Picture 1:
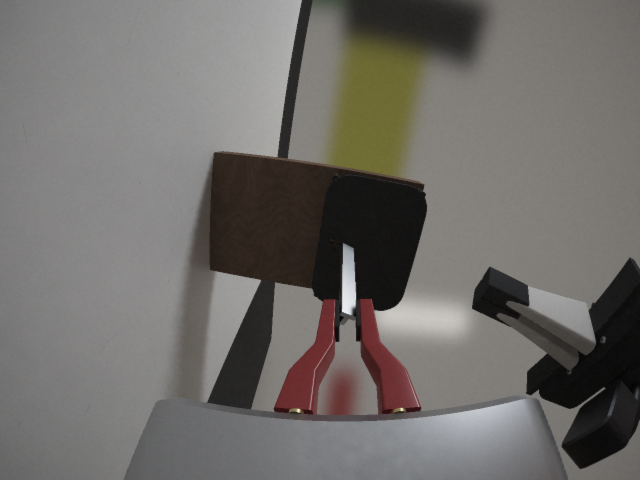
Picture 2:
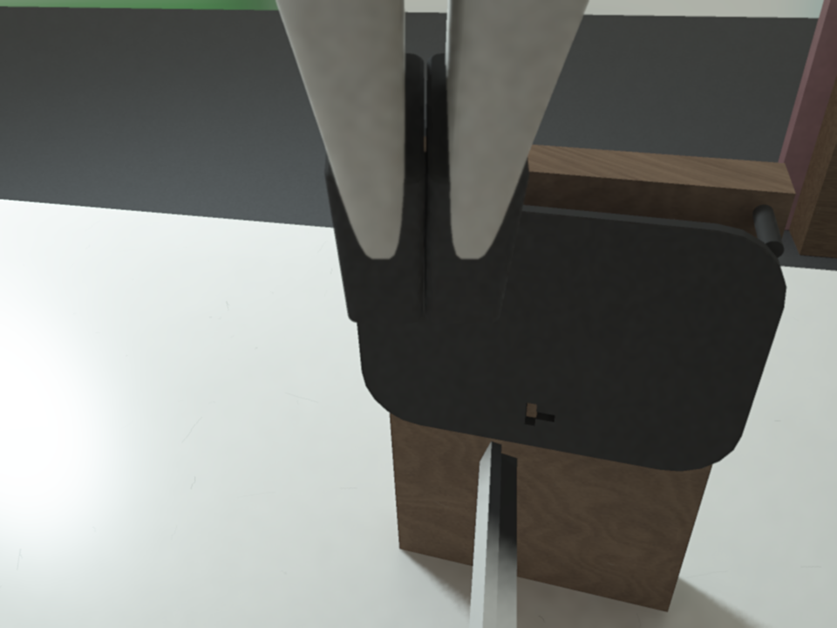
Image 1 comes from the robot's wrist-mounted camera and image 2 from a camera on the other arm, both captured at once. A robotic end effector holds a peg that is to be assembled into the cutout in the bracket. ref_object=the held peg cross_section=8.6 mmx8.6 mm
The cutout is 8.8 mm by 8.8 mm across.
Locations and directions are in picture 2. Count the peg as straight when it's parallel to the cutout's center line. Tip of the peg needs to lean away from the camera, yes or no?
No
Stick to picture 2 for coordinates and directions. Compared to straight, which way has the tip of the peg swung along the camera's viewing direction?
Away from the camera
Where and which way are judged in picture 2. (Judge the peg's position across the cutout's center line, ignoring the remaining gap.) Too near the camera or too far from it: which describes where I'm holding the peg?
Too near the camera.
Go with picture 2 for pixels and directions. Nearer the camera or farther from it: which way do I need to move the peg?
Farther from it.
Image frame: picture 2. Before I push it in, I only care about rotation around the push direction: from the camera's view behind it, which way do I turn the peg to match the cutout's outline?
Counterclockwise
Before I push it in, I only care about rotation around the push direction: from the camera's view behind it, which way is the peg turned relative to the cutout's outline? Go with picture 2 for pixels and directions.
Clockwise
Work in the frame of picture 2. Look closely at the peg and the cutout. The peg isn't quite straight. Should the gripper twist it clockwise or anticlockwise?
anticlockwise
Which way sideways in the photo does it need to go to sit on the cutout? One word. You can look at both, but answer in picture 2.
right
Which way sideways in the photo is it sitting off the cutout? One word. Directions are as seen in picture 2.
left
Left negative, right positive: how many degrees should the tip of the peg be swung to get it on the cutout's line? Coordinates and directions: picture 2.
9°
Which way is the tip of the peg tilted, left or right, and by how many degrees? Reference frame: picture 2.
Left, 9 degrees
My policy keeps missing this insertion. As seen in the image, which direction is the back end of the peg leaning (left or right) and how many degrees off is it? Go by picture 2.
Right, 9 degrees
